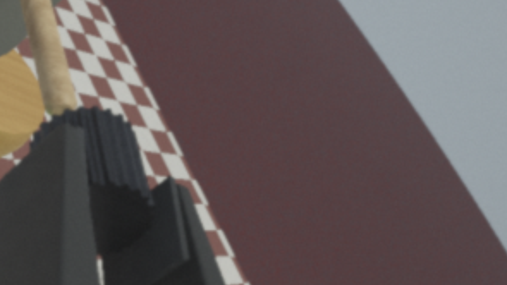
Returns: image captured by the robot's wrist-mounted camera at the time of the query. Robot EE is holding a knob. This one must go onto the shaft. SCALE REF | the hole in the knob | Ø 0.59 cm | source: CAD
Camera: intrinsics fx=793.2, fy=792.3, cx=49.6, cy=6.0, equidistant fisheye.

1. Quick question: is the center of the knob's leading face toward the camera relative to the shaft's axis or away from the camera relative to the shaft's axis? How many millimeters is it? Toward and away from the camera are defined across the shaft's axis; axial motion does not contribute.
0.9 mm away

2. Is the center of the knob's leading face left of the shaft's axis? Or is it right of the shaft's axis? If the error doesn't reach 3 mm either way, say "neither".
neither

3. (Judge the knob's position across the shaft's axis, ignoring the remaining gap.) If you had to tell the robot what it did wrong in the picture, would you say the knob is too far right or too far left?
I'd say it's too far right.

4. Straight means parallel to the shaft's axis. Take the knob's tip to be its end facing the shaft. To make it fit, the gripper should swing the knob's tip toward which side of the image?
Left

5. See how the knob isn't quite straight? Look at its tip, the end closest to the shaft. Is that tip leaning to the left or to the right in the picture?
Right

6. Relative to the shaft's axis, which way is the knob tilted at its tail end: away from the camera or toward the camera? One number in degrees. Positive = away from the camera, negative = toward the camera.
-8.5

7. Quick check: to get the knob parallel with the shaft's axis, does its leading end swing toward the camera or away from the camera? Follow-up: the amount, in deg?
8.5° toward

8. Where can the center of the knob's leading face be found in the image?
x=82, y=145

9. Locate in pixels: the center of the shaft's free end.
x=62, y=110

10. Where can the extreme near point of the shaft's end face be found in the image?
x=60, y=104

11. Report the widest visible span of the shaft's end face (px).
20

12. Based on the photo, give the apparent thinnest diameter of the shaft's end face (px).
13

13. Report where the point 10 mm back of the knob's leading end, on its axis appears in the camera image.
x=90, y=191

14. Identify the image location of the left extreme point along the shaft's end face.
x=52, y=113

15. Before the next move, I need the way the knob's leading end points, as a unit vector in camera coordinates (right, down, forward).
[-0.09, -0.55, 0.83]

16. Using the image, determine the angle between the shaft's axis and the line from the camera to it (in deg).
50.2

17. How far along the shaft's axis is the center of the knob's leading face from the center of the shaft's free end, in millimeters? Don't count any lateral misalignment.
7.5 mm

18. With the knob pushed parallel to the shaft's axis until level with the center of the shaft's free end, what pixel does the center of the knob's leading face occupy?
x=73, y=111

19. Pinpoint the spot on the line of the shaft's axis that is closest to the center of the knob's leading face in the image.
x=70, y=145
